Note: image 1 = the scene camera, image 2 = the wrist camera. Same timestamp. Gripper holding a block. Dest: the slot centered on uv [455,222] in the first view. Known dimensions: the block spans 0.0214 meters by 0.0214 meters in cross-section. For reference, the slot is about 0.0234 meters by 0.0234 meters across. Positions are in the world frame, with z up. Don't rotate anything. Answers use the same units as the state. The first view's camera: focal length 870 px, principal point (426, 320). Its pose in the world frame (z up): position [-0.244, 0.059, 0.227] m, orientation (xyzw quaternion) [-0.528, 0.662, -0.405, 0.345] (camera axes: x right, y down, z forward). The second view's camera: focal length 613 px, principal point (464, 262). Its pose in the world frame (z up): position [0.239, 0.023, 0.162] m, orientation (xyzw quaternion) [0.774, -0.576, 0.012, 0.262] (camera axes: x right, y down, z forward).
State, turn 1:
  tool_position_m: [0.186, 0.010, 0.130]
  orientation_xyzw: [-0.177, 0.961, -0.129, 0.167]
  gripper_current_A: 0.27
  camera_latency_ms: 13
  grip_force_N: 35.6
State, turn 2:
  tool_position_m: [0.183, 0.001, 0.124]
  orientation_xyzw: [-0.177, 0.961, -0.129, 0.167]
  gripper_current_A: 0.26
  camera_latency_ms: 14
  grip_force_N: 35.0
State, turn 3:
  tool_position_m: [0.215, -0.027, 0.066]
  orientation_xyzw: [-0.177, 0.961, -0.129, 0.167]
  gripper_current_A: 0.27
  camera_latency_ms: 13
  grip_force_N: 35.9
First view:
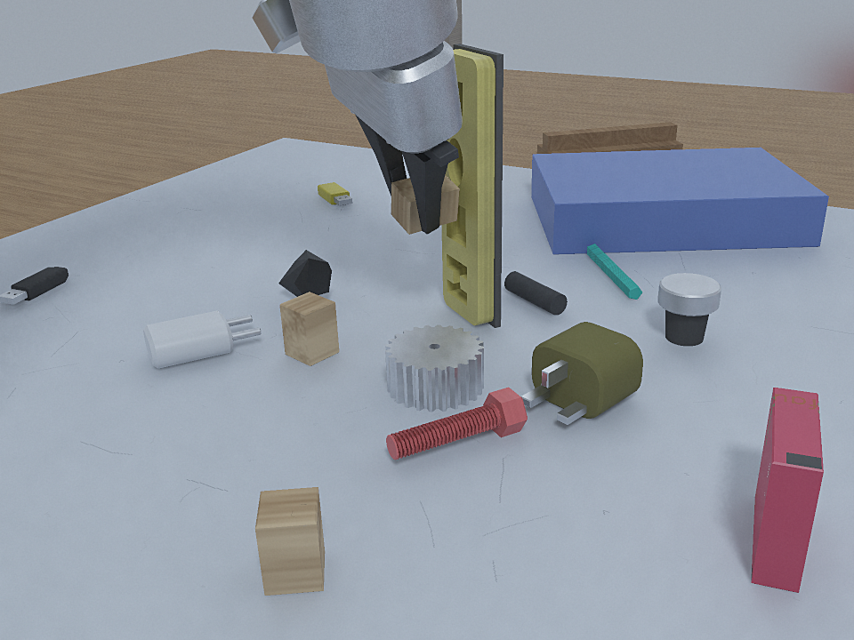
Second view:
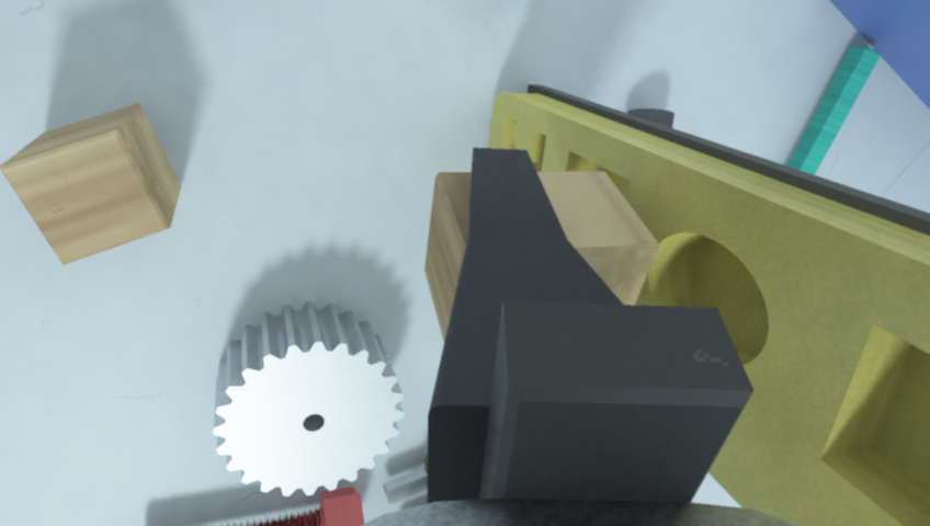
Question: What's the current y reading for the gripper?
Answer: -0.027 m
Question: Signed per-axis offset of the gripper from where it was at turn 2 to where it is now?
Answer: [0.032, -0.028, -0.058]
